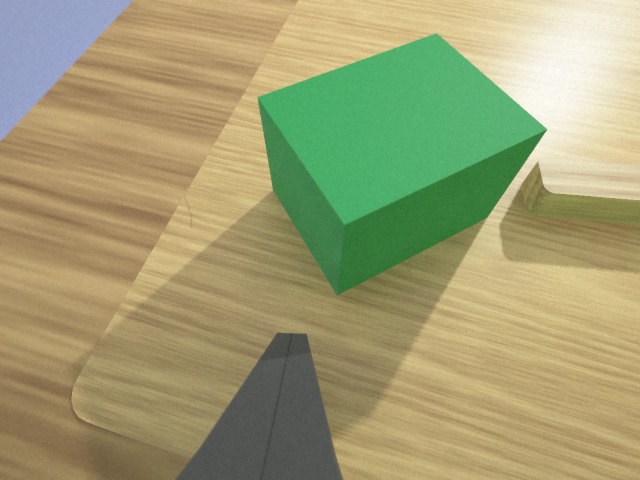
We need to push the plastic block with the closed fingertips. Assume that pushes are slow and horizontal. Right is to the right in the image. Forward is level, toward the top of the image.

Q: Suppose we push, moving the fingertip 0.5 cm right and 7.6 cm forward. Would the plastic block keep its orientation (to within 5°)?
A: No.

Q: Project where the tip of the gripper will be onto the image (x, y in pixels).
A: (309, 165)

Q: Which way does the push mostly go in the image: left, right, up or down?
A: up

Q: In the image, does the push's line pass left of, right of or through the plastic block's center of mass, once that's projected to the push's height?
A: Left of it
